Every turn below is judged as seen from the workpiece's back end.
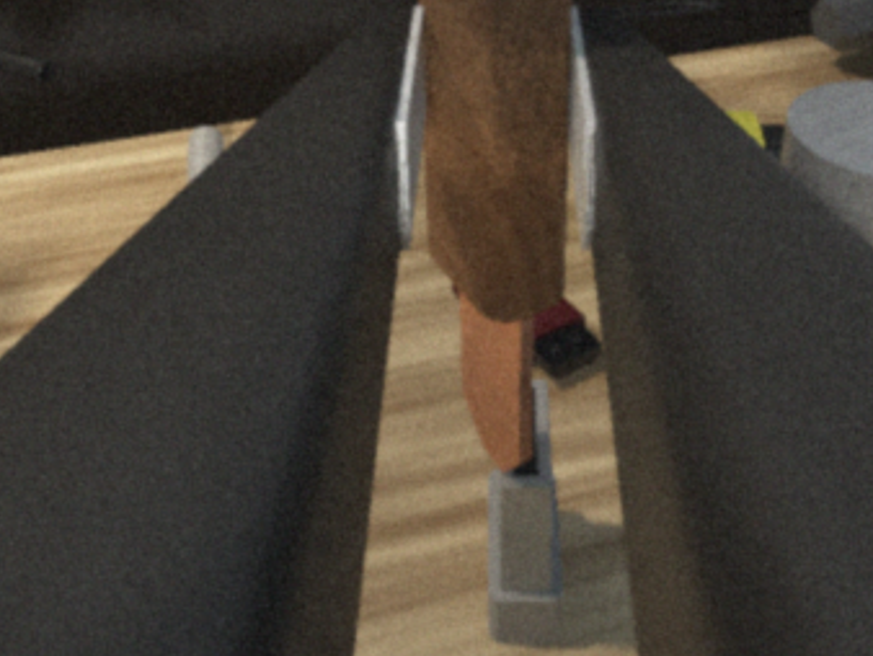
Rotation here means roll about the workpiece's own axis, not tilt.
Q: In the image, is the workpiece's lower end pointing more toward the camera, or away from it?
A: away

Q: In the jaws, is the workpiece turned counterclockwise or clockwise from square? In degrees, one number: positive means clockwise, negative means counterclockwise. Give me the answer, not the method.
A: -32
